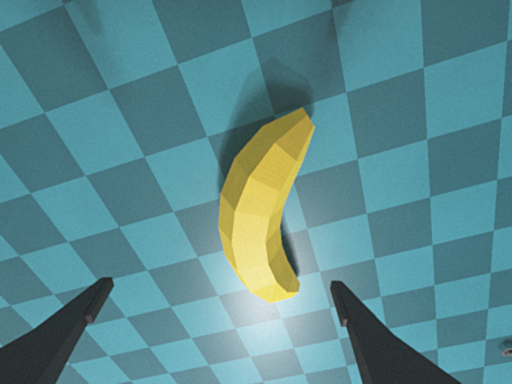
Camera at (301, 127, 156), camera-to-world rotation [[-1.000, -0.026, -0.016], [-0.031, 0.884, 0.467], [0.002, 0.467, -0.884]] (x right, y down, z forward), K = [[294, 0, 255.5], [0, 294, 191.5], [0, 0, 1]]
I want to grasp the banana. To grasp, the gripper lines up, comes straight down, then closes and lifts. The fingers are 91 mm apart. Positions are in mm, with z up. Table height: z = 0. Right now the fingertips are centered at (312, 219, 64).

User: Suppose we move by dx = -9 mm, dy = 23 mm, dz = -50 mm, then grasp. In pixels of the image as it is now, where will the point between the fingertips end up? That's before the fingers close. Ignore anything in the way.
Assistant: (246, 250)

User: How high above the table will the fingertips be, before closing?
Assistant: 14 mm

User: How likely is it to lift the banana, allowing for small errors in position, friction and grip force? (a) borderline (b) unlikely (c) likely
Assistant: a

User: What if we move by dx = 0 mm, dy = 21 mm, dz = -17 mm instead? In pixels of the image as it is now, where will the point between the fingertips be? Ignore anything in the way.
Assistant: (226, 288)

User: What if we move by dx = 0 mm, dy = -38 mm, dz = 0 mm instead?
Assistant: (220, 204)

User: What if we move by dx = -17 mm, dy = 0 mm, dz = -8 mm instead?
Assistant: (262, 269)

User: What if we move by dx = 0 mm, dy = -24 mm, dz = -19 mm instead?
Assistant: (225, 210)
